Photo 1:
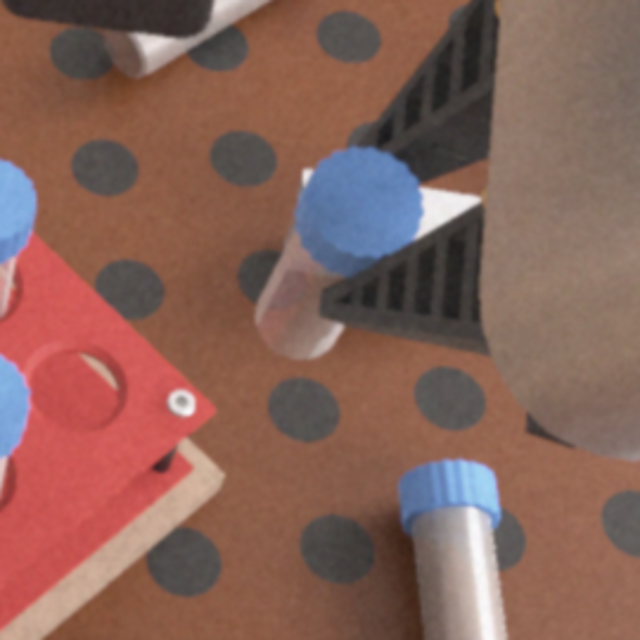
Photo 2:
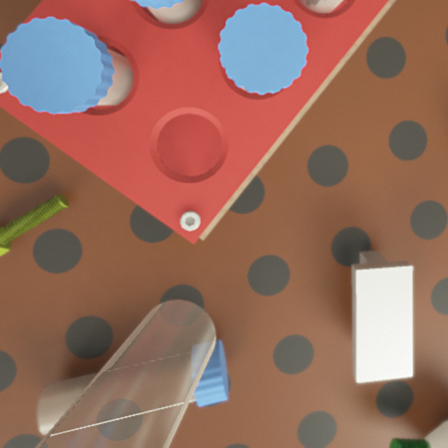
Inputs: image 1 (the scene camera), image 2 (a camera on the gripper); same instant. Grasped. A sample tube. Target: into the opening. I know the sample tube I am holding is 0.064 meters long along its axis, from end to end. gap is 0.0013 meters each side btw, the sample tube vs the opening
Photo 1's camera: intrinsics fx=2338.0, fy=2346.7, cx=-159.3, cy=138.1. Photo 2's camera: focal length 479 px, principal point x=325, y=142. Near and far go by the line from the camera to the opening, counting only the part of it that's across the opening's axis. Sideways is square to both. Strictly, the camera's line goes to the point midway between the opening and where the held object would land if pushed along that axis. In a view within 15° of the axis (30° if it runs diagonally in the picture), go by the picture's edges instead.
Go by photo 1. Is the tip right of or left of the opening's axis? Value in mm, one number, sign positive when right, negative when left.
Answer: 40
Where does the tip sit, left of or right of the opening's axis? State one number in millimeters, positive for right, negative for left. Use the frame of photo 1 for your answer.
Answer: 40
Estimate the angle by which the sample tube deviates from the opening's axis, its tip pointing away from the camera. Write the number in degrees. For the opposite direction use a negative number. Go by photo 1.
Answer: 10.4
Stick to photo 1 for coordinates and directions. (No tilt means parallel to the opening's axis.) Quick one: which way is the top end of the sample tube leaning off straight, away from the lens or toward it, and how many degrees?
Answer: Toward the lens, 10.4°
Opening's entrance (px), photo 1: x=74, y=386
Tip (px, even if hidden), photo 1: x=296, y=320
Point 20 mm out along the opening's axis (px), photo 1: x=86, y=341
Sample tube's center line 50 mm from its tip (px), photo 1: x=348, y=230
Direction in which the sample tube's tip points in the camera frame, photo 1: [-0.01, 0.40, 0.91]
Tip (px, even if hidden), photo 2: x=179, y=333
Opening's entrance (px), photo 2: x=189, y=145
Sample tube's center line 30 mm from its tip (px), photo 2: x=125, y=418
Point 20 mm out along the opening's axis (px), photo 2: x=182, y=151
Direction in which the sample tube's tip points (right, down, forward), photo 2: [0.00, -0.08, 1.00]
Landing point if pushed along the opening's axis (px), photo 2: x=194, y=273
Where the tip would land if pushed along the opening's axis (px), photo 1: x=258, y=415
